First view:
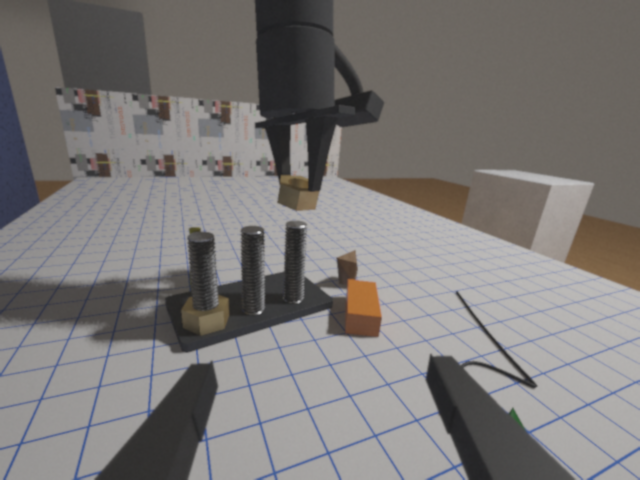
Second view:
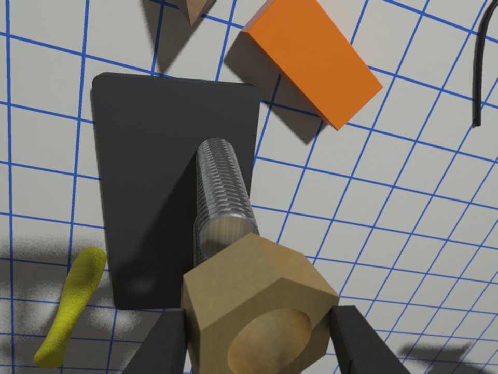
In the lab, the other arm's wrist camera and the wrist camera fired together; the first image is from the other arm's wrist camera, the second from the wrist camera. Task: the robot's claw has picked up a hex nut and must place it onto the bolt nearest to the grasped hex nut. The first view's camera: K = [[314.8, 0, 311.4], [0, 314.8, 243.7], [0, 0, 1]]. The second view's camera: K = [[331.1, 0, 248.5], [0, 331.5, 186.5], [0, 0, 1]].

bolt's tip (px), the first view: (296, 223)
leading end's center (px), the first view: (296, 201)
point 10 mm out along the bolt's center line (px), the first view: (296, 214)
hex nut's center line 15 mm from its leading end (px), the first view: (299, 188)
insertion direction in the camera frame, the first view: [-0.06, 0.93, 0.36]
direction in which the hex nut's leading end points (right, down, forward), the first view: [-0.20, 0.84, 0.50]
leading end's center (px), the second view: (244, 291)
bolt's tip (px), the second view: (229, 241)
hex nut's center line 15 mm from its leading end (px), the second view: (263, 328)
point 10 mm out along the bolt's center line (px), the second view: (232, 257)
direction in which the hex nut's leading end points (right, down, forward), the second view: [-0.36, -0.41, 0.84]
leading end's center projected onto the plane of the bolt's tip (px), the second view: (235, 246)
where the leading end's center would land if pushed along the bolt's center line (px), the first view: (295, 224)

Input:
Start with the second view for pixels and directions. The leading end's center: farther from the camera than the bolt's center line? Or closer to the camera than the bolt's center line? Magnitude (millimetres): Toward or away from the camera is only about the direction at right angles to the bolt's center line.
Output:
3.1 mm farther

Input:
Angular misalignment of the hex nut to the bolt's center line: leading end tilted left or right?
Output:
left

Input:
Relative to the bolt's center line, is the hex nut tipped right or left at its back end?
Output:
right

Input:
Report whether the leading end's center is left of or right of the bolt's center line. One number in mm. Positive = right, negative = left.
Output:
2.0

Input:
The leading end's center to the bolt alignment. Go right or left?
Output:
left
